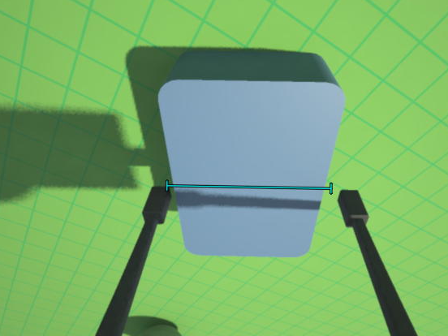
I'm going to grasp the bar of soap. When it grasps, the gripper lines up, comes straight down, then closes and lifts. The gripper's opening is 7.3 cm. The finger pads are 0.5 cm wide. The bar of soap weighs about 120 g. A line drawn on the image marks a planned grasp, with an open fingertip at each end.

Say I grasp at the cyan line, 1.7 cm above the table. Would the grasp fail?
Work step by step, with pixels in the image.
Open fingertips: (166, 185) and (331, 188)
Way in: clear.
The fingers overlap it by 1.0 cm from their tips.
Width at the pads: 5.9 cm
Once gripped, the pads press on it head-on.
Weight: about 120 g
Center of mass: (248, 166), 0.9 cm horizontally from the middle of where it's gripped
The pads can hold that.
Answer: No.
